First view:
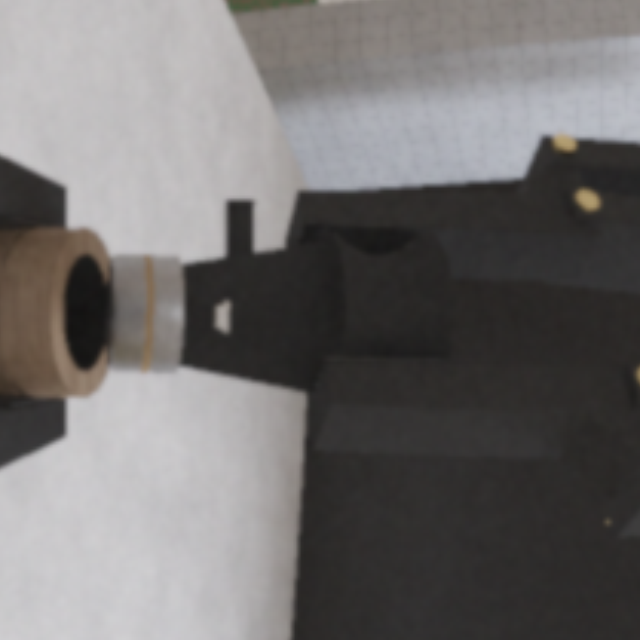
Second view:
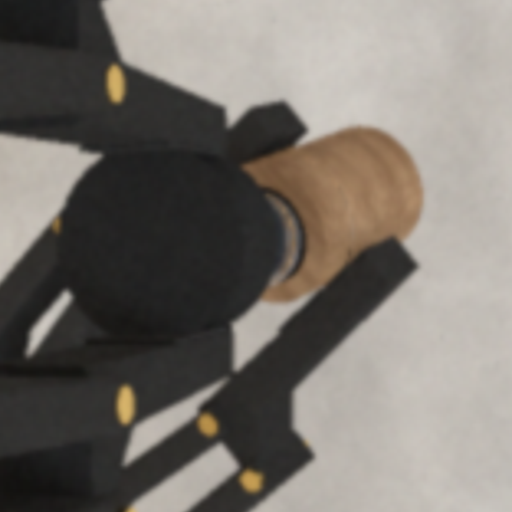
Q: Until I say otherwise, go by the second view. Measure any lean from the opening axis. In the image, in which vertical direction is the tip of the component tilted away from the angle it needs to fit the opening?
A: Down
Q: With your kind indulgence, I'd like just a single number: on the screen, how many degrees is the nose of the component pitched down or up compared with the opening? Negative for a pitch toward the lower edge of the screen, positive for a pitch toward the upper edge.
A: -6°
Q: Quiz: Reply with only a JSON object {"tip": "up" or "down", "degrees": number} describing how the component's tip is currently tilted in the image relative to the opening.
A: {"tip": "down", "degrees": 6}
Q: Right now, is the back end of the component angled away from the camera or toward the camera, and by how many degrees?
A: Toward the camera, 25 degrees
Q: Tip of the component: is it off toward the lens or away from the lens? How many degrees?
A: Away from the lens, 25°
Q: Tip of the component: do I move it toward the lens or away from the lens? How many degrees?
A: Toward the lens, 25°
